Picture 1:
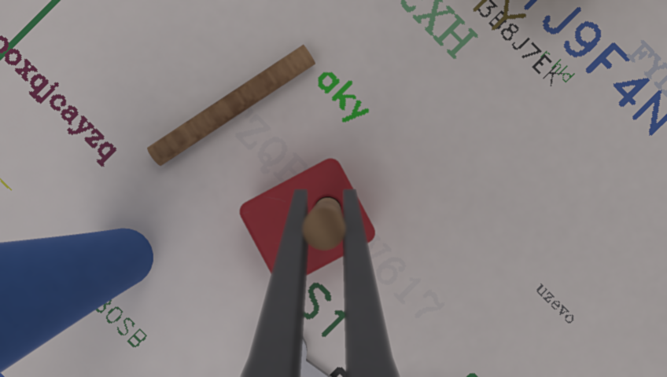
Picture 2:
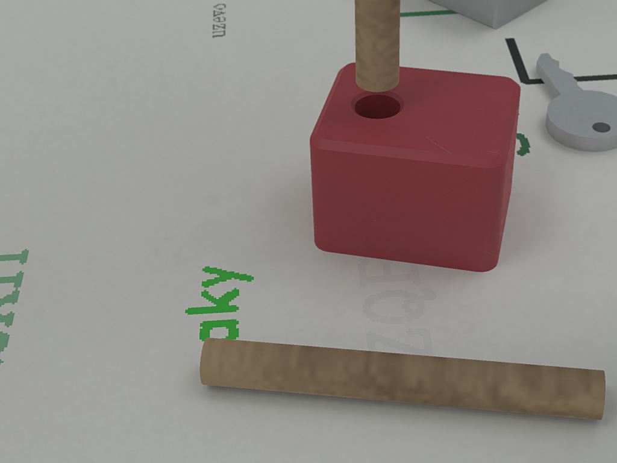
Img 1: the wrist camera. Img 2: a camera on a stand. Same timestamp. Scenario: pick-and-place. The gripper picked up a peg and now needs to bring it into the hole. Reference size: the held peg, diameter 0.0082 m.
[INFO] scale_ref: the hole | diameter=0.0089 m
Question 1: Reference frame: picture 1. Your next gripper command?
It's lined up and straight, so slide it straight in.
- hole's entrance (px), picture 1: (327, 209)
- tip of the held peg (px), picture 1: (327, 210)
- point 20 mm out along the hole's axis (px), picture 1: (327, 213)
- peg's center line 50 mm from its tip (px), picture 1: (325, 222)
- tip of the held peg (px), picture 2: (377, 80)
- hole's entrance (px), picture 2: (377, 104)
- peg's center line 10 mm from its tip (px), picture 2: (377, 33)
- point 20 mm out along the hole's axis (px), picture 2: (377, 10)
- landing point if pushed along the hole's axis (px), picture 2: (377, 103)
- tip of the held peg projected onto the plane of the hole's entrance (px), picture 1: (327, 210)
